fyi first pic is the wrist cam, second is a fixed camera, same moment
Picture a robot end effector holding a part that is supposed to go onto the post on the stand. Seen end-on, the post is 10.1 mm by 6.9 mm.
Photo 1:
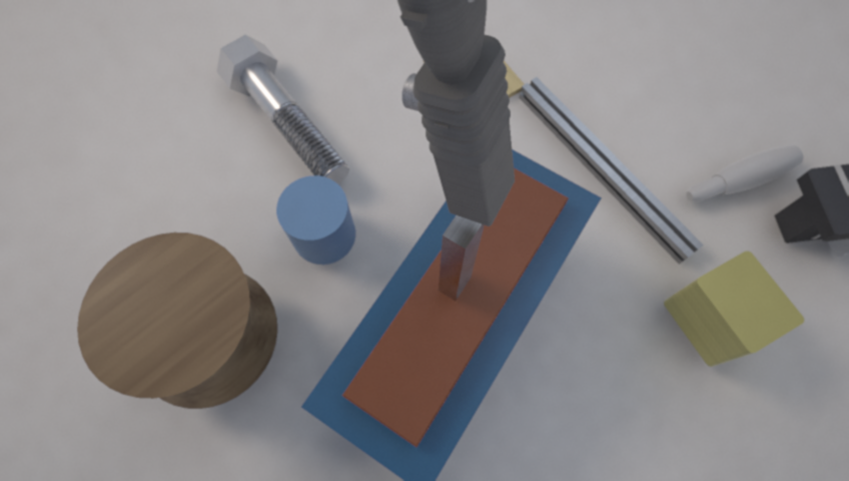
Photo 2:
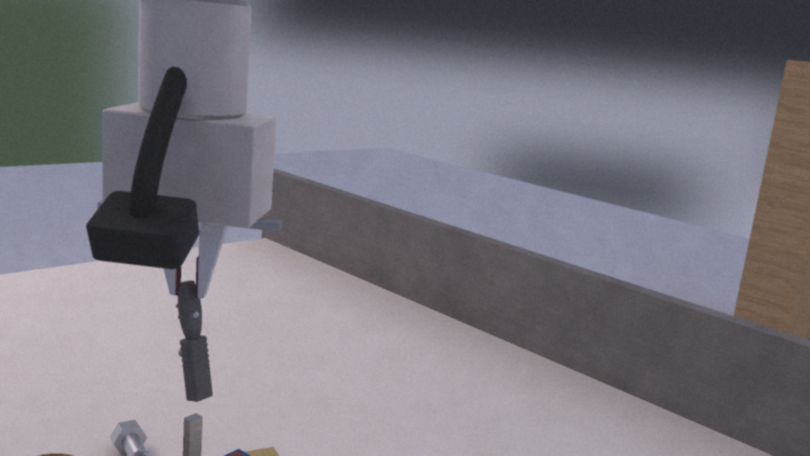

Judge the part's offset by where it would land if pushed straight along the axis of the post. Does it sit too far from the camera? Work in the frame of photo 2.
Yes.

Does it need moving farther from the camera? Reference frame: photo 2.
No.

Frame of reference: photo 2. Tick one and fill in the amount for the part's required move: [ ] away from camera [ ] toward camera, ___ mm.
Toward camera, 0.9 mm

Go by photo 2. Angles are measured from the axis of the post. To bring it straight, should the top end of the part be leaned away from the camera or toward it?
Lean it 12 degrees toward the camera.

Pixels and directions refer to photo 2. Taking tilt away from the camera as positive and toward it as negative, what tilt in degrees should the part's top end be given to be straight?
-12°

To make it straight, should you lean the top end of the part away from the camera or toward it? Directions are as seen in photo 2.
toward

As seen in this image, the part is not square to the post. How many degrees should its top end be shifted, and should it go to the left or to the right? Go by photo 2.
8 degrees, to the right

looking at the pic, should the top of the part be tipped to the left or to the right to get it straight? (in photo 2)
right

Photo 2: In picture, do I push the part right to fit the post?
No

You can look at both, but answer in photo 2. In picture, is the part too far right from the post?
Yes

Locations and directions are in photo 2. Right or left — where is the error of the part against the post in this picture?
Right
